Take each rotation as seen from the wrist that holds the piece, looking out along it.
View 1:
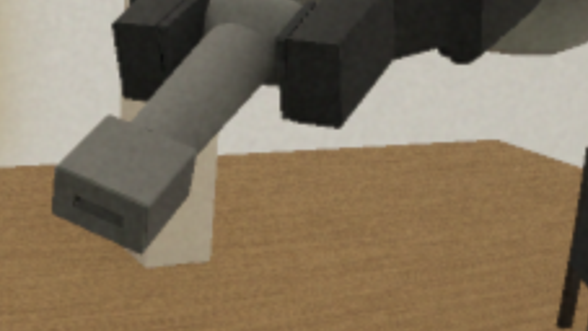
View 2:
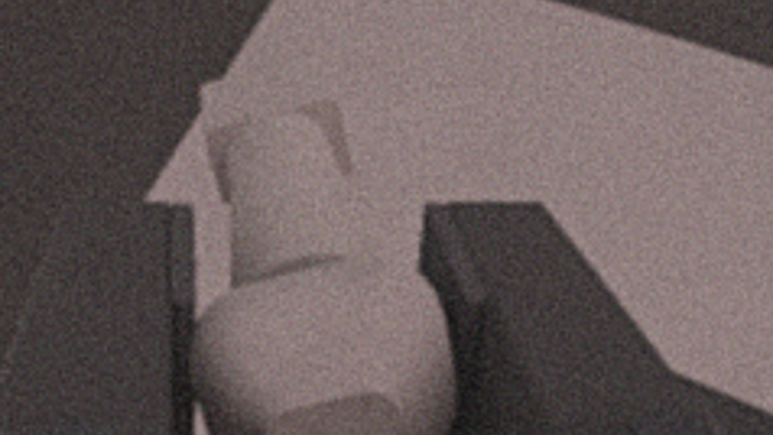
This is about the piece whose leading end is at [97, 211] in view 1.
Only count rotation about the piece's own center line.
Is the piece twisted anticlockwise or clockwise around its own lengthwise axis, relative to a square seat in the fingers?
anticlockwise
